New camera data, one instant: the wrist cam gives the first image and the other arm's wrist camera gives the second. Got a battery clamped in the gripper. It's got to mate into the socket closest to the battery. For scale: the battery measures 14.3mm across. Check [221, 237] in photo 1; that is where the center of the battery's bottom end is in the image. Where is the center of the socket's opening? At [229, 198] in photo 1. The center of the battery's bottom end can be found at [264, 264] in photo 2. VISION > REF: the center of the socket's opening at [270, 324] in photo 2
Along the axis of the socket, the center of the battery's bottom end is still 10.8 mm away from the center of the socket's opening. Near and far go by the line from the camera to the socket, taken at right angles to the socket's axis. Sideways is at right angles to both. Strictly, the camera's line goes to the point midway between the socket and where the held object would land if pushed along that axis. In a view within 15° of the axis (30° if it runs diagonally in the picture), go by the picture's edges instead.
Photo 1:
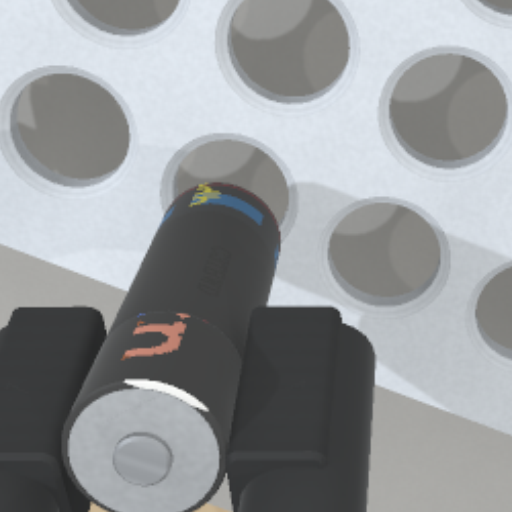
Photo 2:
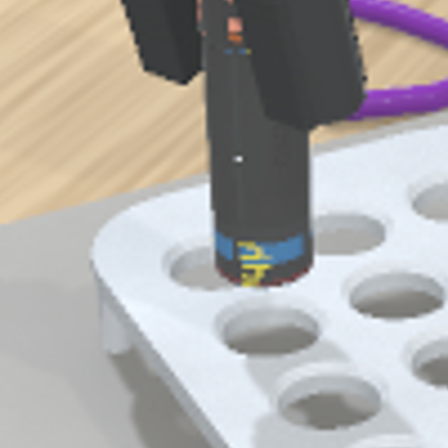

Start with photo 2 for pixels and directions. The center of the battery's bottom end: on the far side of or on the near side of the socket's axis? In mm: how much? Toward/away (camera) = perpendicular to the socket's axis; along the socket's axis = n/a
1.0 mm to the near side
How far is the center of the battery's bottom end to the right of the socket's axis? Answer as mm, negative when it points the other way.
-0.2
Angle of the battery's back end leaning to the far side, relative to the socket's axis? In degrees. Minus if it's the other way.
-0.3
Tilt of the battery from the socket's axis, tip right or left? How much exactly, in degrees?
1.3° left
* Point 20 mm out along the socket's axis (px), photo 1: [203, 262]
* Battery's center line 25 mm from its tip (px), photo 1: [189, 328]
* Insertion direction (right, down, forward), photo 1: [-0.01, -0.45, 0.89]
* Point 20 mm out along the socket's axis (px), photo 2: [261, 204]
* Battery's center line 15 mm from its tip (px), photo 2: [260, 170]
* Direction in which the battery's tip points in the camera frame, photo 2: [0.02, 0.74, 0.67]
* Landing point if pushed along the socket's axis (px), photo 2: [269, 328]
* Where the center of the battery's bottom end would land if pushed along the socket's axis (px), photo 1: [234, 205]
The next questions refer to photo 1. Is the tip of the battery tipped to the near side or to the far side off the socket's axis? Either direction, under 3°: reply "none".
none
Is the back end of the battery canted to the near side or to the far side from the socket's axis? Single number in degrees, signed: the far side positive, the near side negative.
-1.1
